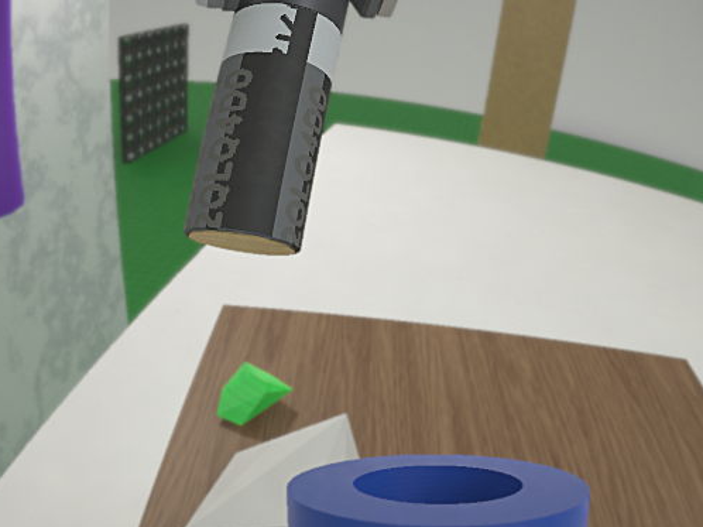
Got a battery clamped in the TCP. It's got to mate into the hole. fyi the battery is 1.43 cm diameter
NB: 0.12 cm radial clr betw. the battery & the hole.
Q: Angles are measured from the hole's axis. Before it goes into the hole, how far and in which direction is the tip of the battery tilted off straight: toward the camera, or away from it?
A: 2° toward the camera
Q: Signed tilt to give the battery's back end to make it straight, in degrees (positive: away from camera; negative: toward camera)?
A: -2°
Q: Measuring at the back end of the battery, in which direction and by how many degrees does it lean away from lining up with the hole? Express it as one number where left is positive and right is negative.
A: -10°
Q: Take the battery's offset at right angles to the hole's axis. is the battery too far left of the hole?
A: yes
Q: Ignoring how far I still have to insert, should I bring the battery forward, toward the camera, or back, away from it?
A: I should bring it forward.
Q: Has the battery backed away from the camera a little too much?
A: Yes
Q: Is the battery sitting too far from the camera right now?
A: Yes
